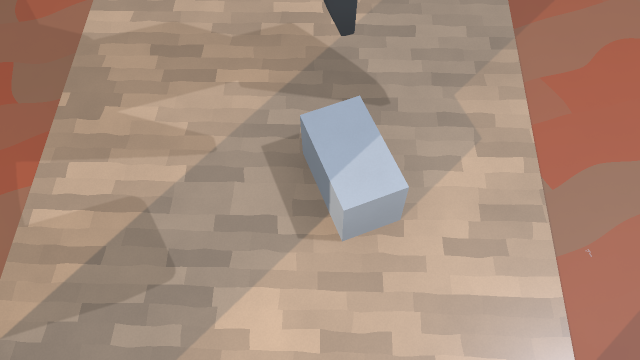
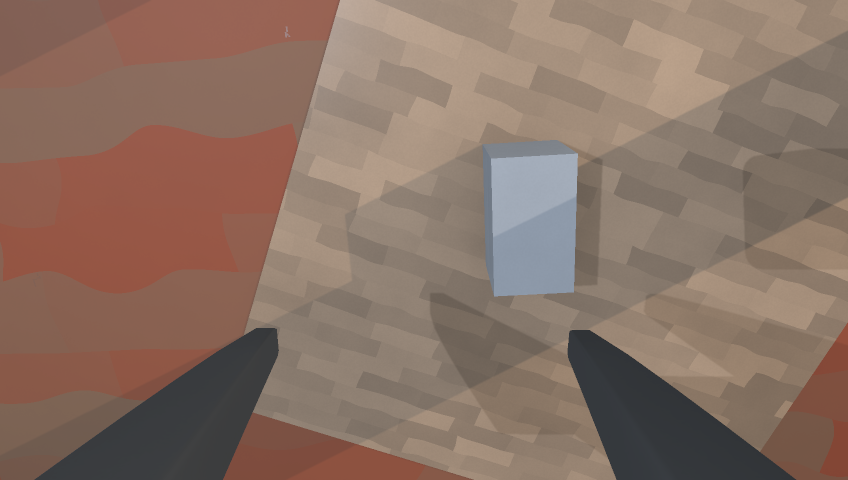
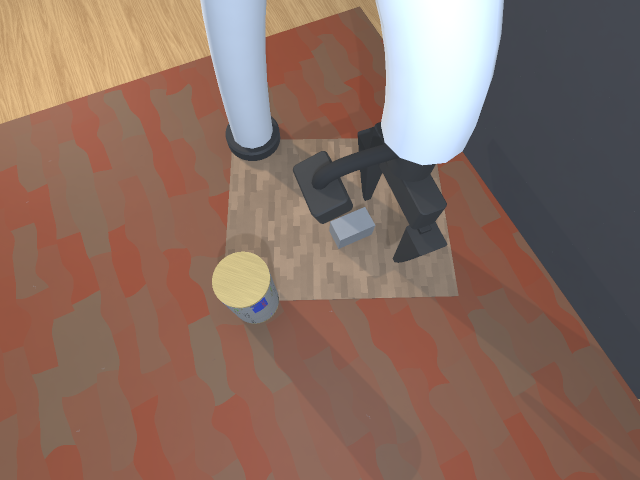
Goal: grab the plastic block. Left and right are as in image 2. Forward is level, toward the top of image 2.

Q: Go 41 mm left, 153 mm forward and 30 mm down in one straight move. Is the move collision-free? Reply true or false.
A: false
